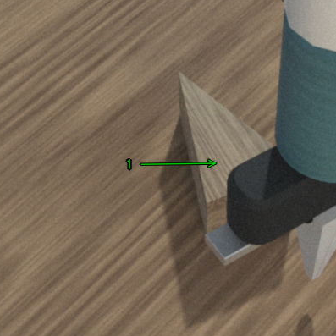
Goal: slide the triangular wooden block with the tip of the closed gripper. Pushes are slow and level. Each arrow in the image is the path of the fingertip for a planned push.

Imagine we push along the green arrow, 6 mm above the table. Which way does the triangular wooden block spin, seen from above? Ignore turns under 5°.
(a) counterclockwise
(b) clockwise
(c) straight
b
